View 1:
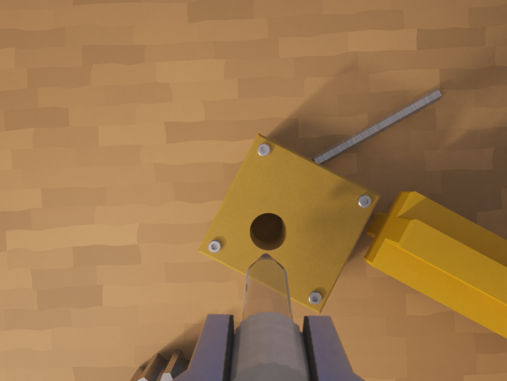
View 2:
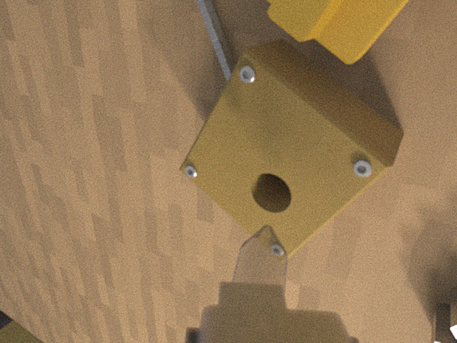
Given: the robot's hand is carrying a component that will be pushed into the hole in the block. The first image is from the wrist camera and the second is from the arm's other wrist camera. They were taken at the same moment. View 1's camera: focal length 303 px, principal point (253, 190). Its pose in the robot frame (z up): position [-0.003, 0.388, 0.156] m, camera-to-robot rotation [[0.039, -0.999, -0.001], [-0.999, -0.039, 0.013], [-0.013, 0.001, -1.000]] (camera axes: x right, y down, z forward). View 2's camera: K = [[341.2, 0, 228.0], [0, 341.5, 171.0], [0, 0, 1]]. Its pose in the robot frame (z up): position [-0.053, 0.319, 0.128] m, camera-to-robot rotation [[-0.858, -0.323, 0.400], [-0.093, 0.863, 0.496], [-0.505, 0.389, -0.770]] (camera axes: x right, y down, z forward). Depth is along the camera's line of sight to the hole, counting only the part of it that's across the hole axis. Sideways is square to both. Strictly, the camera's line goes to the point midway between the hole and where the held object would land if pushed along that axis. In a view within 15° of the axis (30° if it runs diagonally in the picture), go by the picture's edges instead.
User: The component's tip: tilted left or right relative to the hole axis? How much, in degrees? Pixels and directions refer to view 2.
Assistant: 17° left

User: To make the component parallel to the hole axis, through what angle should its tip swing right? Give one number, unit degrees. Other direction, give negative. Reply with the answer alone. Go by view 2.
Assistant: +17
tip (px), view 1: (265, 257)
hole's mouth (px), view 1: (268, 231)
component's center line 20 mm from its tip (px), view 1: (266, 293)
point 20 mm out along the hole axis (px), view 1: (270, 239)
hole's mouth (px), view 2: (270, 193)
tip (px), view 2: (267, 229)
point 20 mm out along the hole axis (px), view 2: (243, 222)
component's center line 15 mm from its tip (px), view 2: (261, 263)
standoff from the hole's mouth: 17.1 mm
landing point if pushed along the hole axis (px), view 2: (288, 203)
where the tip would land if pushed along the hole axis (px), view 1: (264, 248)

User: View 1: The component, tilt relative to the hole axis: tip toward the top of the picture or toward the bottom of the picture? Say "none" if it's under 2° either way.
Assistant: up
